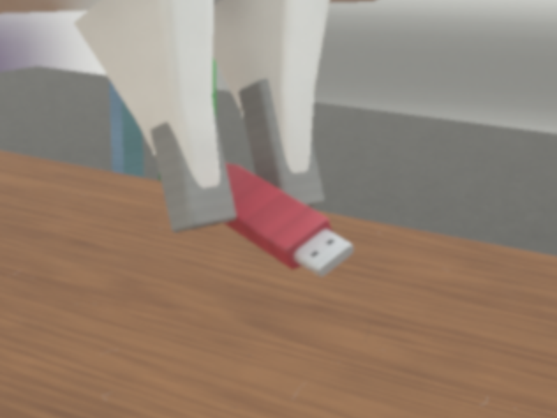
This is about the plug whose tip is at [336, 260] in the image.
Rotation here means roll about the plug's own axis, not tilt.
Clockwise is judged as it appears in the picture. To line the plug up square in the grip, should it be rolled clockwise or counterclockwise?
clockwise
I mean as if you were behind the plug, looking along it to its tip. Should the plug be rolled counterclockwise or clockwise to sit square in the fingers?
counterclockwise
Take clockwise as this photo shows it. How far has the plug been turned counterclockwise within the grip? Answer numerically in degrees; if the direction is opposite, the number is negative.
27.5
